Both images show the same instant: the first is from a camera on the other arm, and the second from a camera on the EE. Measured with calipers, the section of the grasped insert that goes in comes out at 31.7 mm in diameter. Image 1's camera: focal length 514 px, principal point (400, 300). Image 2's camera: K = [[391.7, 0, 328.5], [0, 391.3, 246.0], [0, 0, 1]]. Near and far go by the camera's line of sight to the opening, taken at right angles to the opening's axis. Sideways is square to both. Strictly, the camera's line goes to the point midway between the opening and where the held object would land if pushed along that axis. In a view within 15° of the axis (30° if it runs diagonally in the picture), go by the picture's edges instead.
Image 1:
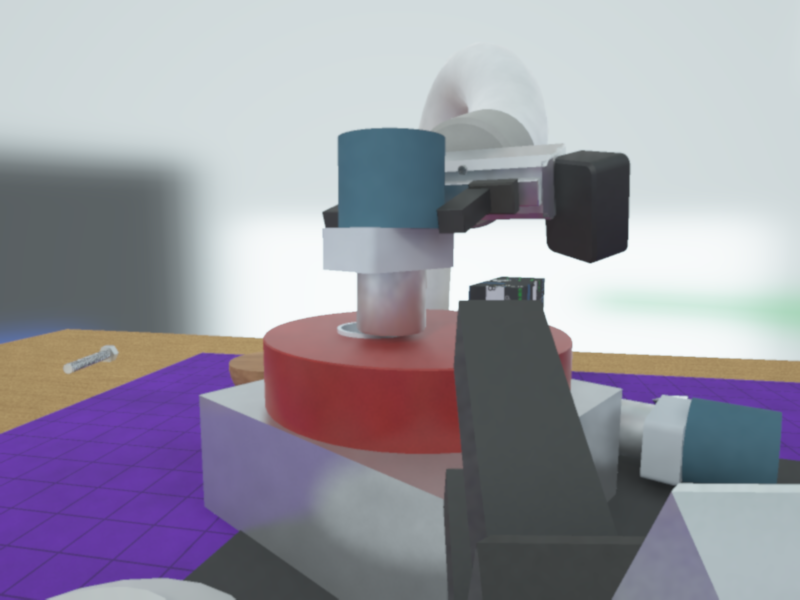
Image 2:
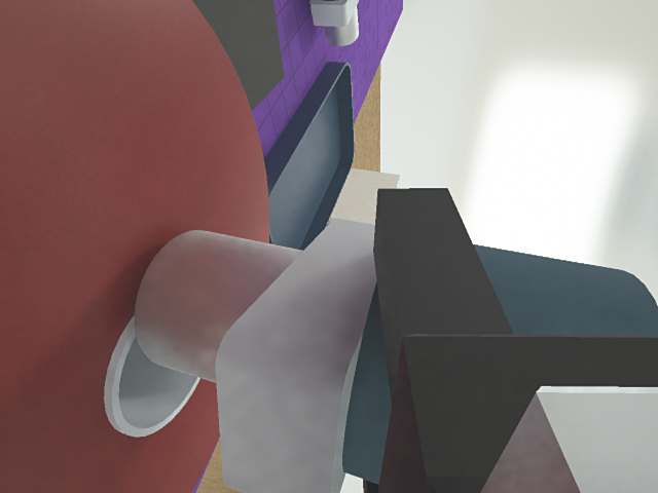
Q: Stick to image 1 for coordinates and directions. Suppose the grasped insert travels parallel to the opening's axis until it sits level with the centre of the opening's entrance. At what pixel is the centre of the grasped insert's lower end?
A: (391, 332)

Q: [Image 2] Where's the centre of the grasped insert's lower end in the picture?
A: (182, 295)

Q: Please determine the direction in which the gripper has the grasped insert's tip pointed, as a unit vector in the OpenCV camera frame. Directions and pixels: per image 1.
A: [0.00, 0.99, 0.13]

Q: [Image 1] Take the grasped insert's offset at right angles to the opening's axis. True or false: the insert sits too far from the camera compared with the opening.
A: False

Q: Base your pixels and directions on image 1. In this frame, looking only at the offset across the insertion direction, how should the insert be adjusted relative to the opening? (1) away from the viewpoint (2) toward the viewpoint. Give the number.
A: 1

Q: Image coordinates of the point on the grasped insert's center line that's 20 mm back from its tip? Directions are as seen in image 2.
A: (260, 315)

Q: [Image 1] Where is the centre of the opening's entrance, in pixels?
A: (374, 327)

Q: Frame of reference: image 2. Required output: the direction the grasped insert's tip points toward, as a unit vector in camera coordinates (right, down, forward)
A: [-0.95, -0.19, 0.26]

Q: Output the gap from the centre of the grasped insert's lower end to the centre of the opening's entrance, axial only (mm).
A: 1.4

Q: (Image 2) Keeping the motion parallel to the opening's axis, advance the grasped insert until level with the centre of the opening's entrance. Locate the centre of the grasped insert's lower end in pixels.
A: (177, 294)

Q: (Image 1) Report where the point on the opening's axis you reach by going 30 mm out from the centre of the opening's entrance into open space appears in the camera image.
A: (373, 265)

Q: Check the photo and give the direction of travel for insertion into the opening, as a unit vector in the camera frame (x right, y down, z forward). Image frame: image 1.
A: [0.00, 0.99, 0.13]

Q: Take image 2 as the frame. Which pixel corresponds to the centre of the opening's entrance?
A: (171, 358)

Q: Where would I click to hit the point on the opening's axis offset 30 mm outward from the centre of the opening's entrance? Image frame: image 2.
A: (286, 393)

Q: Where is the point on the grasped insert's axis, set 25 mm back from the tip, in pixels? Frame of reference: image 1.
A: (391, 275)

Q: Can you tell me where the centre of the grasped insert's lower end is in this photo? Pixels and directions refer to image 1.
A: (391, 329)

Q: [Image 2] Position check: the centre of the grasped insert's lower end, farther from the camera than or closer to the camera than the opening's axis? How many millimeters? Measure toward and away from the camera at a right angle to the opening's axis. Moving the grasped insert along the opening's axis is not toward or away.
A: 7.2 mm closer

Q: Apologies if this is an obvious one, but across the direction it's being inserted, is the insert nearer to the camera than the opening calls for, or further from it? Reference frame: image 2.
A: nearer
